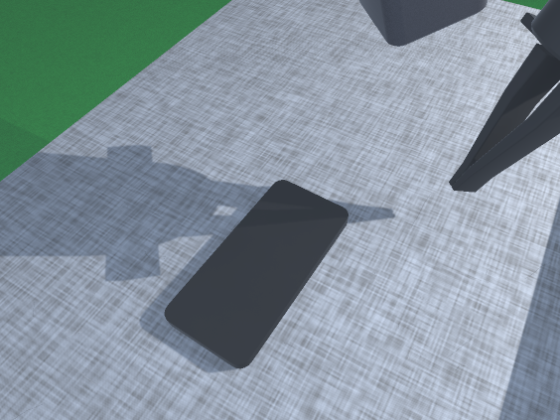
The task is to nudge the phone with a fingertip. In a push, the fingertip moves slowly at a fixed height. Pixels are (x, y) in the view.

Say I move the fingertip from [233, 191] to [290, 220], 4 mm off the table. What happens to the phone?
It slides, and turns clockwise by about 25° (seen from above).
